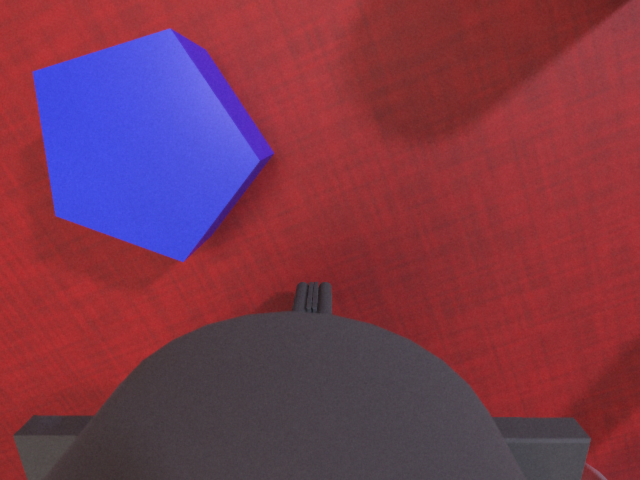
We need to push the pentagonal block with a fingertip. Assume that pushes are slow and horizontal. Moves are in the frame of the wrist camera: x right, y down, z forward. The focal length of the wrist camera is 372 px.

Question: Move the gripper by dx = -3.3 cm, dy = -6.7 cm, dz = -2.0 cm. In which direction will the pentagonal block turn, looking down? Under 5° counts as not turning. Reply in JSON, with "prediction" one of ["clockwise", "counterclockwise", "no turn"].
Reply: {"prediction": "counterclockwise"}

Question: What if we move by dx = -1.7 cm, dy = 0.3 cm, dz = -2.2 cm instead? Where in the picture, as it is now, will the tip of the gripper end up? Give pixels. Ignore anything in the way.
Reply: (263, 316)

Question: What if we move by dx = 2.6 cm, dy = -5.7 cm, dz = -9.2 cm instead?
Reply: (473, 13)

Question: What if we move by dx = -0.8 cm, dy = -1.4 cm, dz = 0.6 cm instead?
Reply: (294, 261)
